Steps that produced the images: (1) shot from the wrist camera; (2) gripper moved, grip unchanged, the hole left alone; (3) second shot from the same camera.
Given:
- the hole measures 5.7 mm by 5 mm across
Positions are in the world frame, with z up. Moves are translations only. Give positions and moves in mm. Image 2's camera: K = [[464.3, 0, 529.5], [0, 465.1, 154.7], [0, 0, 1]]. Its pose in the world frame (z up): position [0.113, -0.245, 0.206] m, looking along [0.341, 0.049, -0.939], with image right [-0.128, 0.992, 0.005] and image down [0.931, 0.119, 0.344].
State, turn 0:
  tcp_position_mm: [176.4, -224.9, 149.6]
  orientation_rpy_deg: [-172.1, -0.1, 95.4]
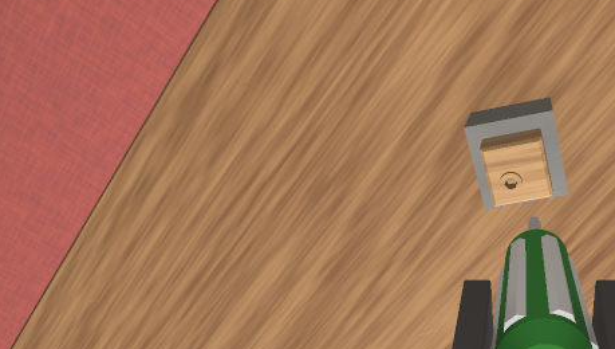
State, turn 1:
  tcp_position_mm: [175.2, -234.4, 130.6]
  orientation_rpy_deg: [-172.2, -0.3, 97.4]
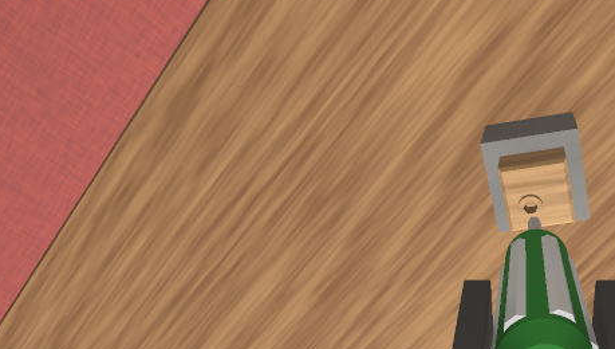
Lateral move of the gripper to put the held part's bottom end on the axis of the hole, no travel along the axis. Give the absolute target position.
[175.6, -235.6, 130.6]
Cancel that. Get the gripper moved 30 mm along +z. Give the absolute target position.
[175.2, -234.4, 160.6]
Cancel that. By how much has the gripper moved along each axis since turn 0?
[-1.2, -9.5, -19.0]
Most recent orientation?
[-172.2, -0.3, 97.4]
